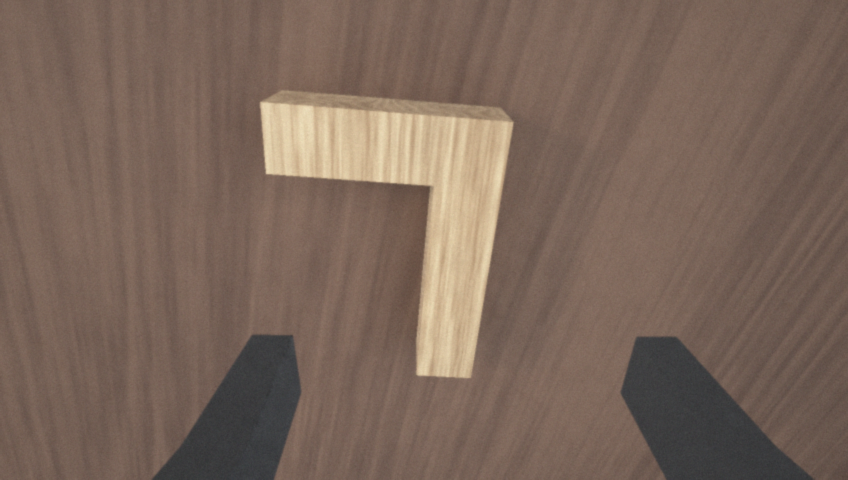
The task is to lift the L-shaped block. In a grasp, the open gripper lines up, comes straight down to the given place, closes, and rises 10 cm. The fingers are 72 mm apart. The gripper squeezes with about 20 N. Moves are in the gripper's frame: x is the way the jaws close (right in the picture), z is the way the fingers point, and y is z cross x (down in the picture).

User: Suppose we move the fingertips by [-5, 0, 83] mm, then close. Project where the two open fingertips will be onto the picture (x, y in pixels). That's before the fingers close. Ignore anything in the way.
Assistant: [337, 212] and [525, 214]

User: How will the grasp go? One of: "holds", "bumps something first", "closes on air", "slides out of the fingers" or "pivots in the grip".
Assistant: holds
